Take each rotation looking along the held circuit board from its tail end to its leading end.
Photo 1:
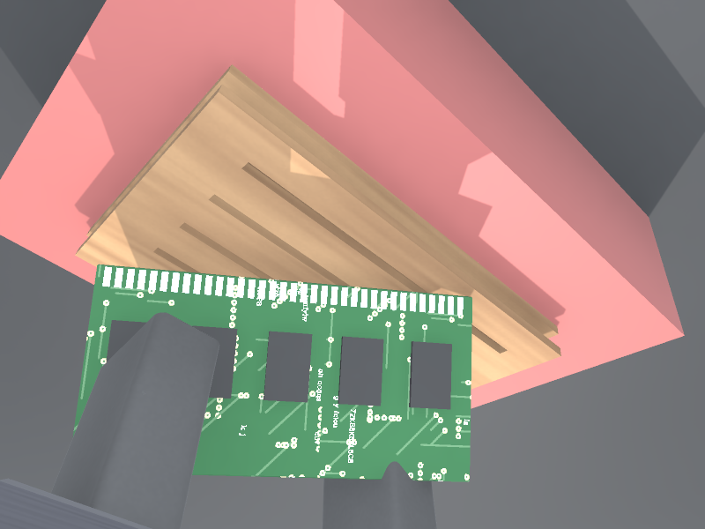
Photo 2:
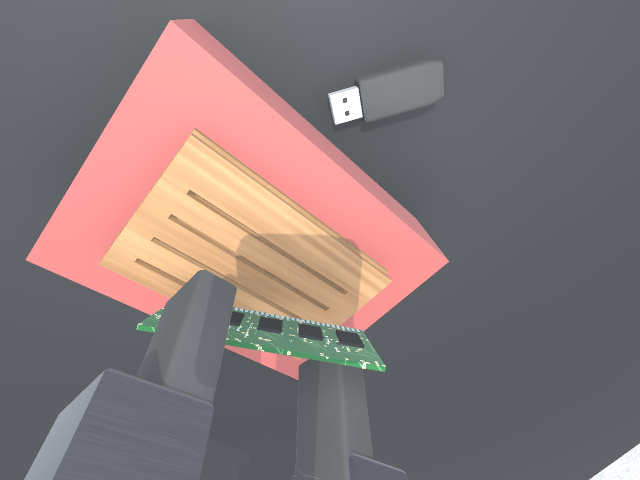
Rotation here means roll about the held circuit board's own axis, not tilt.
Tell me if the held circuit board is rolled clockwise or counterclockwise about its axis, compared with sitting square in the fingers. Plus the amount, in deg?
Counterclockwise, 24°
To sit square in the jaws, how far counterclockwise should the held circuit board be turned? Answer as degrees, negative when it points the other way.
-24
